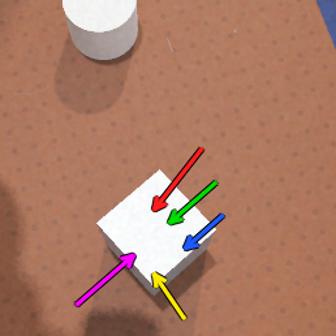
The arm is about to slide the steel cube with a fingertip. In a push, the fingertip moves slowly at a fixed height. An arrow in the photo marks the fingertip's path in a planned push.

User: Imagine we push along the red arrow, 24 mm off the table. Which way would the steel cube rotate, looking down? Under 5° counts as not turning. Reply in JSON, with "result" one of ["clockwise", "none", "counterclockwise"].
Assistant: {"result": "counterclockwise"}
